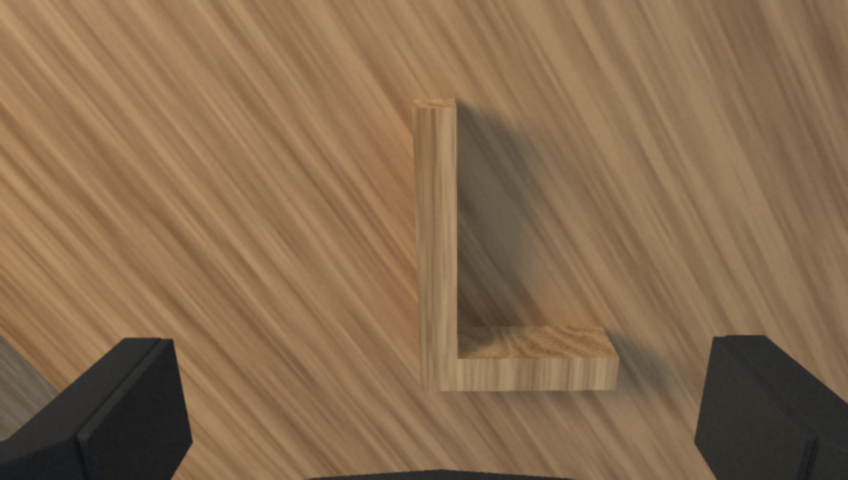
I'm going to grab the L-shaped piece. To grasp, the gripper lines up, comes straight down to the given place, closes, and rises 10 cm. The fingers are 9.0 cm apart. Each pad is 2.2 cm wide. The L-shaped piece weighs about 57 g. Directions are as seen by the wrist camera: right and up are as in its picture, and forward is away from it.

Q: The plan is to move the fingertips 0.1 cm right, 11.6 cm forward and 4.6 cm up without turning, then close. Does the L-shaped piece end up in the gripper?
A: No.
